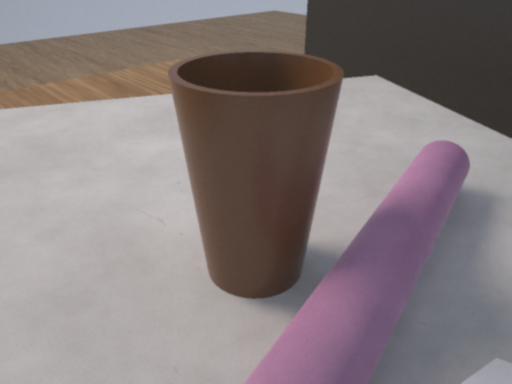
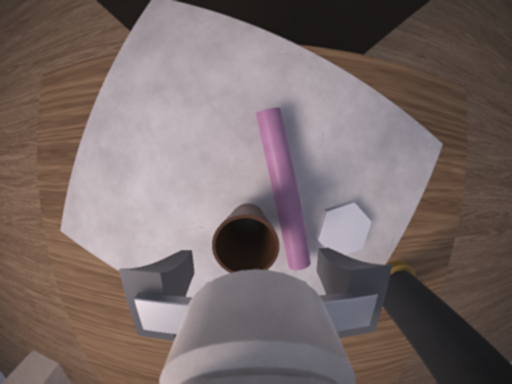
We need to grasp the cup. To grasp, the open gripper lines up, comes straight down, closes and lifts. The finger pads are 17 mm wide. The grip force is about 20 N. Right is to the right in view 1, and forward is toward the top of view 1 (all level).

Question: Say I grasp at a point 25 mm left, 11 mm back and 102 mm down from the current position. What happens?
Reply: It's held firmly, and lifts cleanly.
